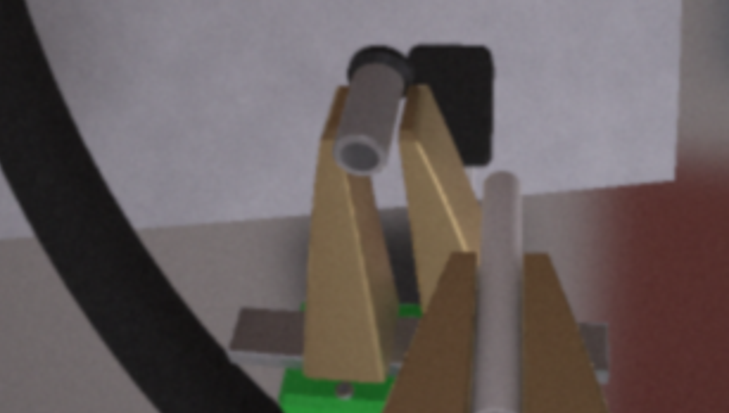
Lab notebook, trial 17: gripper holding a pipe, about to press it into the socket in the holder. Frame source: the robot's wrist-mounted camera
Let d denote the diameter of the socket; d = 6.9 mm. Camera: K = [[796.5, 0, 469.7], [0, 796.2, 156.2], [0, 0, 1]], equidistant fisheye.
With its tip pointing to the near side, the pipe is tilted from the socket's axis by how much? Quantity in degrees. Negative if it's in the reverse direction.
-7
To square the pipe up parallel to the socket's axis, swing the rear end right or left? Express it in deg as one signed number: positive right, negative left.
-1
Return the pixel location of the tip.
(502, 185)
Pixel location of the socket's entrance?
(359, 157)
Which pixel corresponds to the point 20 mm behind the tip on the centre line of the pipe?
(500, 271)
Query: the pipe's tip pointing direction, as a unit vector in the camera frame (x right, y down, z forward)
[0.04, -0.61, 0.79]
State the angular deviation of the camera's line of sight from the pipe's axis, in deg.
40
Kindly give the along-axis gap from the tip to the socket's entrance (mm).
2
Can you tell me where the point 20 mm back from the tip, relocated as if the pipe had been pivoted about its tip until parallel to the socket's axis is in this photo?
(495, 281)
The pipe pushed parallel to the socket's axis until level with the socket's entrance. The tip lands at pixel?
(502, 177)
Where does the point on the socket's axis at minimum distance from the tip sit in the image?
(357, 165)
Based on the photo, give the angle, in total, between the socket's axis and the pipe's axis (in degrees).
7
